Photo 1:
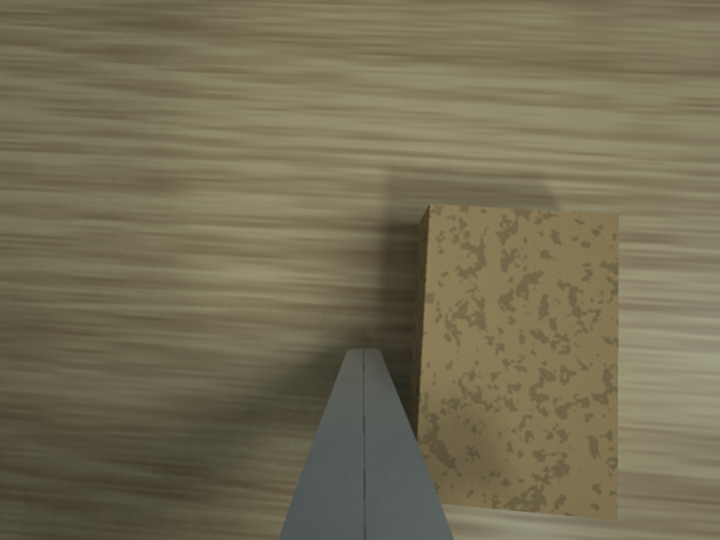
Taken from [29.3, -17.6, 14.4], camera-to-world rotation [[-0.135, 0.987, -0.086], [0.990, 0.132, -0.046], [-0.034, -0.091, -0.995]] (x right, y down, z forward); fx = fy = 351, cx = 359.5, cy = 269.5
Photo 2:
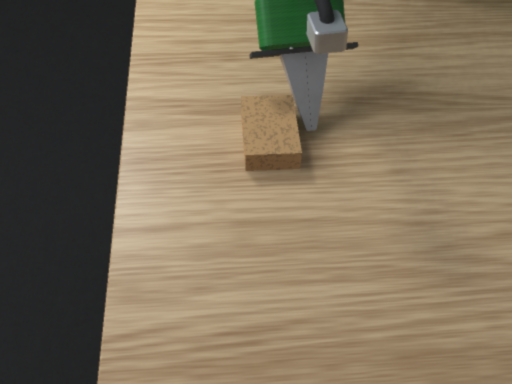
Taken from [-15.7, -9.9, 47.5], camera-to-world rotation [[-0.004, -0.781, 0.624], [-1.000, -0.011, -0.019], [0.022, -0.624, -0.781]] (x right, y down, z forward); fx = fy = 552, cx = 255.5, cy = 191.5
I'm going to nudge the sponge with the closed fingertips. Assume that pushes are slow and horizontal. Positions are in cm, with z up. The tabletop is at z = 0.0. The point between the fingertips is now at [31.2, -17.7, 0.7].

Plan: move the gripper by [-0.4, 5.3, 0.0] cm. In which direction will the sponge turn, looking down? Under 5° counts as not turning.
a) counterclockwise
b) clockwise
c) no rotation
a
